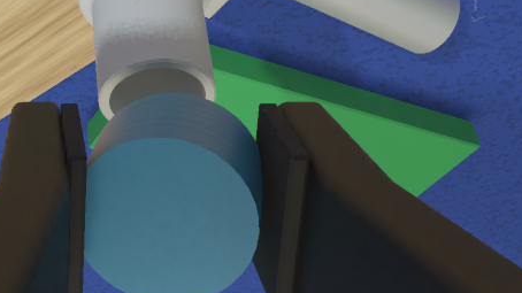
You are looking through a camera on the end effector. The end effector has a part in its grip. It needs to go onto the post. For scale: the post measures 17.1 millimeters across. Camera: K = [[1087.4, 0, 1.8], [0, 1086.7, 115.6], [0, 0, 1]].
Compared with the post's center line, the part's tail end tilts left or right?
left

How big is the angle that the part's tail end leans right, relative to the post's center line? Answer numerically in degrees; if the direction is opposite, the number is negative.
-9

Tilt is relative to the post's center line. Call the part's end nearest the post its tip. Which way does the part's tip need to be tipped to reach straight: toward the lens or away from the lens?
Toward the lens, by 30°.

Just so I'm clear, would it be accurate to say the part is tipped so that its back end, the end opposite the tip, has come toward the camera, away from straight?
Yes

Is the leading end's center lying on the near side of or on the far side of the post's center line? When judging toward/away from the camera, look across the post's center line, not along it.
near side

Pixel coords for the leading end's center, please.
(176, 171)

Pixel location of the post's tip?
(157, 99)

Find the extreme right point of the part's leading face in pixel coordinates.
(263, 168)

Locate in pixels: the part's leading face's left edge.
(93, 174)

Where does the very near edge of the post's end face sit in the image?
(152, 61)

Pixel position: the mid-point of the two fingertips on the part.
(163, 175)

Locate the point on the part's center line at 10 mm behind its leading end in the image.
(167, 205)

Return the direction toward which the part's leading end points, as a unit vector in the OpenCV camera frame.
[0.25, -0.38, 0.89]

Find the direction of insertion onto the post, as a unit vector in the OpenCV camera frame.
[0.00, -0.78, 0.62]

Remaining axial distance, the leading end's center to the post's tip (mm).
15.5 mm

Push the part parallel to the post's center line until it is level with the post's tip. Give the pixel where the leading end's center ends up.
(165, 82)
